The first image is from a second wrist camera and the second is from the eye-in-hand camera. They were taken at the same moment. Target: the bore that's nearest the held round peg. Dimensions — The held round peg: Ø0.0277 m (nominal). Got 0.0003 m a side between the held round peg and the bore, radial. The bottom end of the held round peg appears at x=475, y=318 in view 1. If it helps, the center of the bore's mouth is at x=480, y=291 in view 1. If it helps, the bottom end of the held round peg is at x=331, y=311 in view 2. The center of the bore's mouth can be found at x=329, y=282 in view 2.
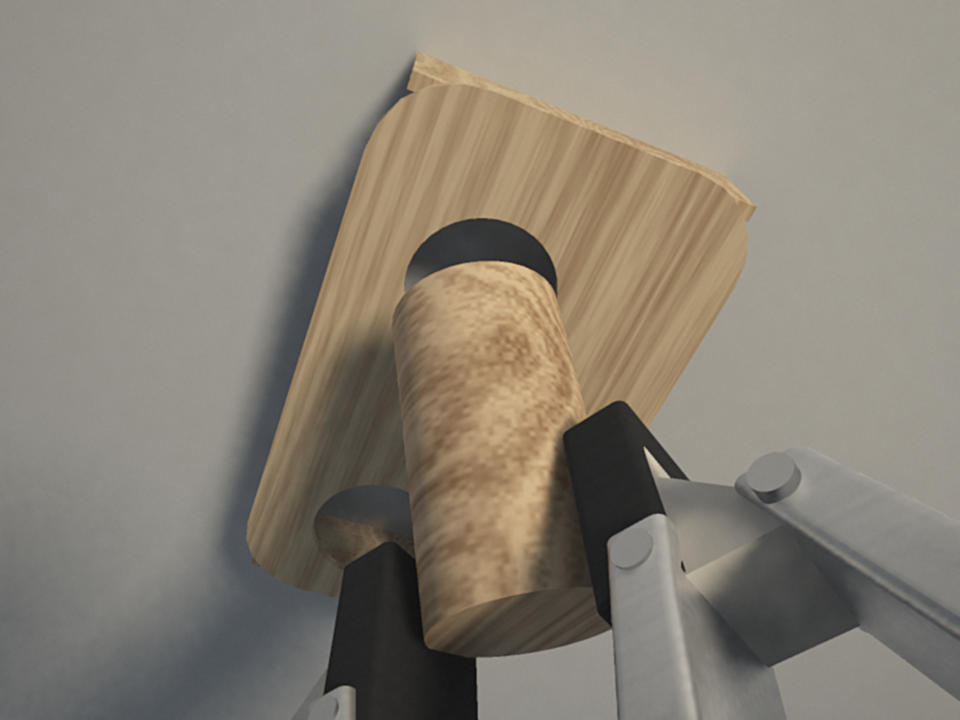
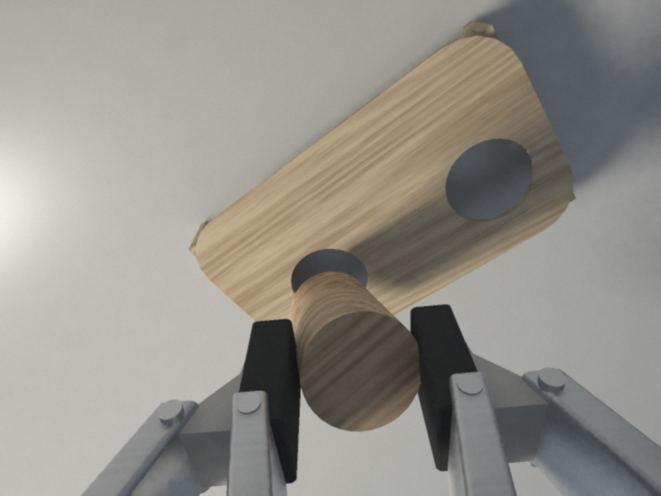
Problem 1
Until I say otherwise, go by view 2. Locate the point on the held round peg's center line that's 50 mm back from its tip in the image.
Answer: x=361, y=370

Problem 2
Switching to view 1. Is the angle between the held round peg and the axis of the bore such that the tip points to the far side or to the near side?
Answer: near side

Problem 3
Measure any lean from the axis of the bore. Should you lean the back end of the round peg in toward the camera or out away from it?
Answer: toward

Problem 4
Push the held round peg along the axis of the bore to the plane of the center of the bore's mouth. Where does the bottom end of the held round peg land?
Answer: x=473, y=282

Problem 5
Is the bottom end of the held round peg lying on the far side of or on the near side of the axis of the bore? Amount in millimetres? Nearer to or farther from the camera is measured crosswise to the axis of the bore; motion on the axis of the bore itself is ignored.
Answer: near side, 2 mm

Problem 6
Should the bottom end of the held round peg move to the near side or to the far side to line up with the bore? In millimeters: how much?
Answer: far side, 2 mm

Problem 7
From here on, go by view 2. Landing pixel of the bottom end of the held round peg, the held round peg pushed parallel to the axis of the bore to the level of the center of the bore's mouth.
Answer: x=330, y=287

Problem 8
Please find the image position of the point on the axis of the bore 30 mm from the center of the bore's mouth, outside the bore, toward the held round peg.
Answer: x=332, y=339

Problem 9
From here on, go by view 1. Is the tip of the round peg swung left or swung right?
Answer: It's swung left.

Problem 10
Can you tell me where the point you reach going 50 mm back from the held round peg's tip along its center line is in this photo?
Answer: x=529, y=618

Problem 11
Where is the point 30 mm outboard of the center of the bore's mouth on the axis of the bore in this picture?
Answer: x=486, y=378
